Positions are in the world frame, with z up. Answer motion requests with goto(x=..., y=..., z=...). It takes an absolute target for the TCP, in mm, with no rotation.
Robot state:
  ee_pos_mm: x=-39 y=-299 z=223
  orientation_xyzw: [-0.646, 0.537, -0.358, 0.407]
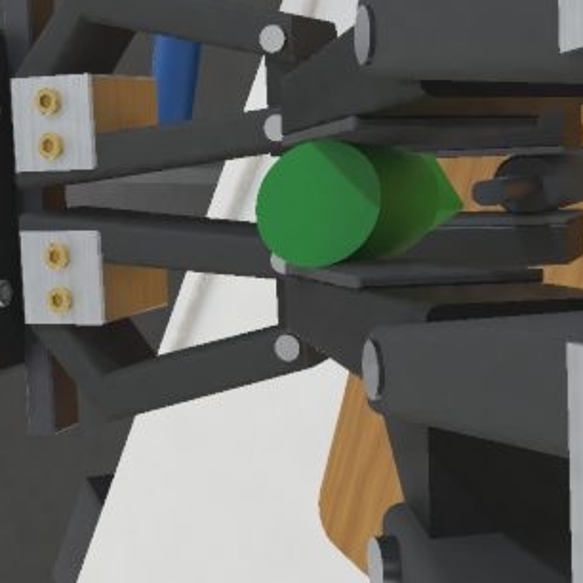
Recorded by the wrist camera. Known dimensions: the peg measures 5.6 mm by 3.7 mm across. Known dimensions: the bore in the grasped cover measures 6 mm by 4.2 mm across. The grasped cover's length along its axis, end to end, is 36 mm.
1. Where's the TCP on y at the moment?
-299 mm
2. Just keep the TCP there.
goto(x=-39, y=-299, z=223)
